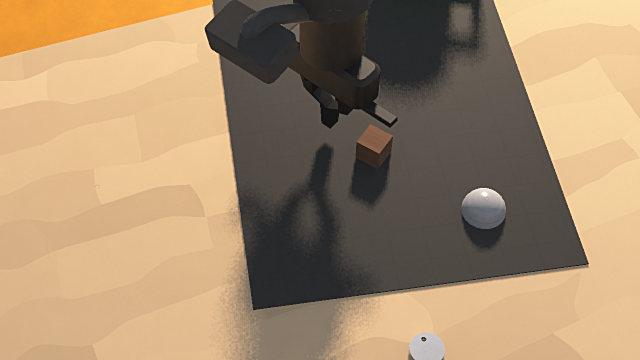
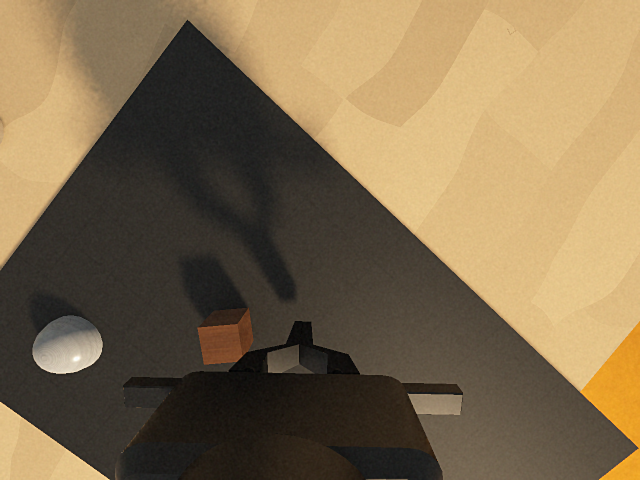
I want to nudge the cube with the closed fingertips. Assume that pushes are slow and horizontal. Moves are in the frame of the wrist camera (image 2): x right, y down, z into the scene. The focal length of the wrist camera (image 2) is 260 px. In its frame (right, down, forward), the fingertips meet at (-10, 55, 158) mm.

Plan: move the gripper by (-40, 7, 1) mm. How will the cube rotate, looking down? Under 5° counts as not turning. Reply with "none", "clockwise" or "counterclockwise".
clockwise

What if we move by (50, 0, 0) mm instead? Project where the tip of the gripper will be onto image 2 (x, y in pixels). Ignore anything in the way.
(385, 329)
